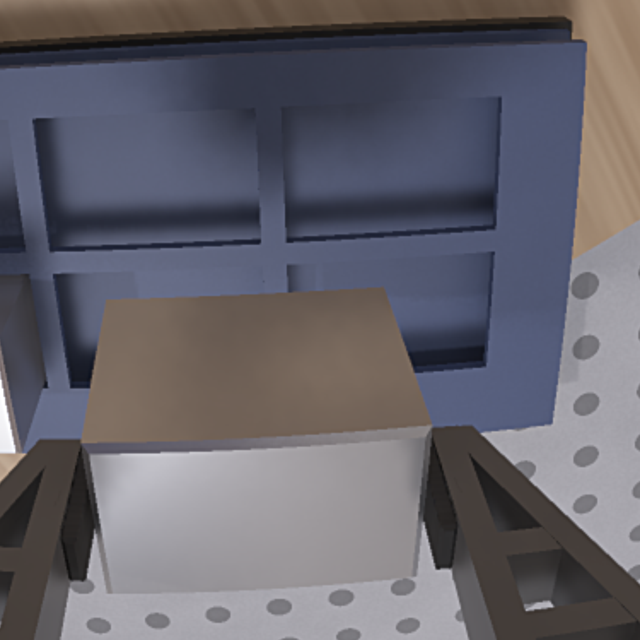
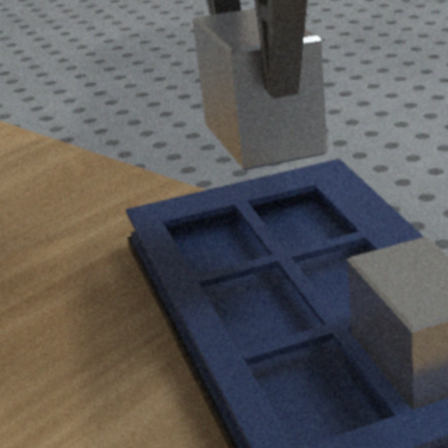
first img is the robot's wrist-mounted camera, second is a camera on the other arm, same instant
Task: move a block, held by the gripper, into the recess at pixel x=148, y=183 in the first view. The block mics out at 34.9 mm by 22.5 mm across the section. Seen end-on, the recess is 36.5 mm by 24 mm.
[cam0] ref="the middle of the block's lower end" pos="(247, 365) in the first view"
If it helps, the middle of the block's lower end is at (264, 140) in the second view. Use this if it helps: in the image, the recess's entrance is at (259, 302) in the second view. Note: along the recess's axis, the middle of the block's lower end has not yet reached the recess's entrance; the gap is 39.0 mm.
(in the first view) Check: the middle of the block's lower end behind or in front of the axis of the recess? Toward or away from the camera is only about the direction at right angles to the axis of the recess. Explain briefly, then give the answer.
The first view: leading end at (247, 365), recess at (148, 183)
The second view: leading end at (264, 140), recess at (259, 302)
Let g be the gap along the axis, d the offset away from the first view's camera, and s the offset to the right in the first view
s ≈ 17.1 mm
In the first view it looks 20.2 mm out along the axis: 0.38 g + 0.92 d - 0.14 s = 20.2
In the second view it looks 42.5 mm out along the axis: 0.84 g + 0.06 d + 0.54 s = 42.5
Solving: g = 39.0 mm, d = 8.5 mm
Answer: Behind
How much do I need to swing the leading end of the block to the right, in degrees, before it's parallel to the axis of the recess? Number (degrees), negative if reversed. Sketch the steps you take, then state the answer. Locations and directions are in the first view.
Leading end at (247, 365)
30 mm back along its center line: (260, 522)
If it were straight, that would be at (251, 517)
The difference has a component of 9.8 px to the right
At about 9.59 px/mm, that's 9.8 / 9.59 = 1.0 mm
Its tail end leans asin(1.0 / 30) = 2° that way, so its leading end points to the left
Answer: 2
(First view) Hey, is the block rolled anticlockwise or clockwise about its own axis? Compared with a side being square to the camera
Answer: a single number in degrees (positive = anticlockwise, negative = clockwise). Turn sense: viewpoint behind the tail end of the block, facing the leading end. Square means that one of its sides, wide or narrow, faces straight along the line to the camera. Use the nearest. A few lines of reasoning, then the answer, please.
Across its leading end, its midline runs from (121, 369) to (373, 357)
Square to the camera, that would run from (121, 373) to (373, 354)
So it's rolled about 2° clockwise
Answer: -2
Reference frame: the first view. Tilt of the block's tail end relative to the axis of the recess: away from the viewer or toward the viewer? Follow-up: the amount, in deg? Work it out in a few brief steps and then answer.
Leading end at (247, 365)
30 mm back along its center line: (260, 522)
If it were straight, that would be at (251, 517)
The difference has a component of 5.0 px away from the viewer
At about 6.99 px/mm, that's 5.0 / 6.99 = 0.7 mm
Its tail end leans asin(0.7 / 30) = 1° that way, so its leading end points toward the viewer
Answer: Away, 1°
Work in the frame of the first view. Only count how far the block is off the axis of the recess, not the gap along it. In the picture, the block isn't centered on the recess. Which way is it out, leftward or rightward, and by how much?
Rightward, 17.1 mm
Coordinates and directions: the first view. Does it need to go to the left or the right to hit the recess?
left
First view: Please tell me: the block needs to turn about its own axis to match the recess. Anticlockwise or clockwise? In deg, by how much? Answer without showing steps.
Anticlockwise, 1°
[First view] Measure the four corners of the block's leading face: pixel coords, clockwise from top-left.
(113, 301), (376, 289), (371, 419), (128, 431)
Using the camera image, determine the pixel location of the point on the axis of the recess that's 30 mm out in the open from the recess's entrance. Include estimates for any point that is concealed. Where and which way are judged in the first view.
(128, 263)
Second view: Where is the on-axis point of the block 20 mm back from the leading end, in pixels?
(257, 66)
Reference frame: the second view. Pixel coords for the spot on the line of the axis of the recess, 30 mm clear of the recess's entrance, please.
(247, 204)
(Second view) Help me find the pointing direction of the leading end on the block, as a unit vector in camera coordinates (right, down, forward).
[0.04, 0.86, 0.51]
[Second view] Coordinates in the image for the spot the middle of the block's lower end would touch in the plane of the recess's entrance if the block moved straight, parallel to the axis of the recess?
(278, 265)
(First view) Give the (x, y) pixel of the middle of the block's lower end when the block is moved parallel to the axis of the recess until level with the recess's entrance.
(245, 240)
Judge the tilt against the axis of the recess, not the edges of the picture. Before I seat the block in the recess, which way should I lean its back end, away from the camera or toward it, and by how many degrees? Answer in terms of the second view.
Toward the camera, by 2 degrees.
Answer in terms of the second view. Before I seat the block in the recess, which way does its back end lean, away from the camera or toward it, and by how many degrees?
Away from the camera, by 2 degrees.
